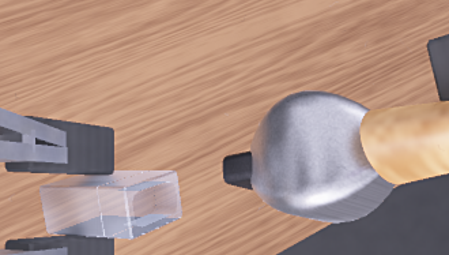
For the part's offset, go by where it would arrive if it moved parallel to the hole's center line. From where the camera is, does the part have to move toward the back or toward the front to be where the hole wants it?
front
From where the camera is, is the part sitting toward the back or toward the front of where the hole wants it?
back
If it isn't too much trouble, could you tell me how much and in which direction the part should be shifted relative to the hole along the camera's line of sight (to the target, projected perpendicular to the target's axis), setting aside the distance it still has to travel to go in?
4.4 mm toward the camera
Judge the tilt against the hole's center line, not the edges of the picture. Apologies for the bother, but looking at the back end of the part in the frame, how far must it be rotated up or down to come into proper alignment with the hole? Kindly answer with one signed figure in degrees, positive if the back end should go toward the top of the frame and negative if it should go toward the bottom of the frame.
-8°
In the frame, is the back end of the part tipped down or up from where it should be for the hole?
up
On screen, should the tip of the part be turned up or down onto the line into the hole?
up
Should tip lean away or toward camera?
toward
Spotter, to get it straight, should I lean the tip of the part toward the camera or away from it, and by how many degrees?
Toward the camera, 3°
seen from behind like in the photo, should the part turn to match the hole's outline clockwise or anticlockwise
anticlockwise
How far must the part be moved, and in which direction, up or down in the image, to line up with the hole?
6.1 mm down
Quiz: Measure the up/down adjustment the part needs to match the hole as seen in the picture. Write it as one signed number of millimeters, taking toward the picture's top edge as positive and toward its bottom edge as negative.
-6.1 mm
